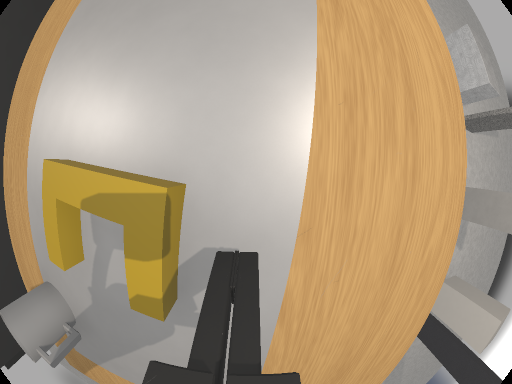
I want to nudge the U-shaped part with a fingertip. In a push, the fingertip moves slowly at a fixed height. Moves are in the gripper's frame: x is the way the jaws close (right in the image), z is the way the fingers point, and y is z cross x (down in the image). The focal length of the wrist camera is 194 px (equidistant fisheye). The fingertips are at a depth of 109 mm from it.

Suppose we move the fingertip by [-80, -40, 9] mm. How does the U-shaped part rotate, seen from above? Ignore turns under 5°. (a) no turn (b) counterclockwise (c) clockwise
b
